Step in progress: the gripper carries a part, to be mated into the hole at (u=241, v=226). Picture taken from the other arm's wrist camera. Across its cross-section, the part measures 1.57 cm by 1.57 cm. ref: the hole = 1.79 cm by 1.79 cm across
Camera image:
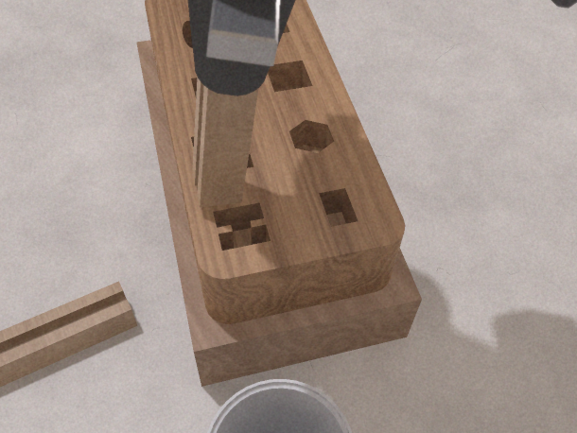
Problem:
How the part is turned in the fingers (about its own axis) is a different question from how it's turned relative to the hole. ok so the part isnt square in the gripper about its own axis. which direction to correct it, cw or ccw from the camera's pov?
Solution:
cw
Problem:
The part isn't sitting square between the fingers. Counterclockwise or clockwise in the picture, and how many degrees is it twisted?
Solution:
Counterclockwise, 15.5°
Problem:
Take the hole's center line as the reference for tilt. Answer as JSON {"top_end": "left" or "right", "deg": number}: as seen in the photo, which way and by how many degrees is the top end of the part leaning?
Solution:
{"top_end": "right", "deg": 7.5}
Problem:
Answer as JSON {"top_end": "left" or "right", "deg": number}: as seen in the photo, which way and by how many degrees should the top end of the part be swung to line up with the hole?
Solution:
{"top_end": "left", "deg": 7.5}
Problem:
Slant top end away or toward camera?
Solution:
toward
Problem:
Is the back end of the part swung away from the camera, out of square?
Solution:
Yes
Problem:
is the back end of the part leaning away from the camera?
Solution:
yes
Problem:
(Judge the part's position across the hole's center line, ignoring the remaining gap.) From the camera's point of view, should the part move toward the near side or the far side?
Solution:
Toward the near side.
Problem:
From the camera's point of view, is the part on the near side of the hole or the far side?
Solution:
The far side.
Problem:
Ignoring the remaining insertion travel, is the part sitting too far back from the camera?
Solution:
Yes.
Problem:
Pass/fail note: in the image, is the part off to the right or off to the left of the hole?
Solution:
Off to the left
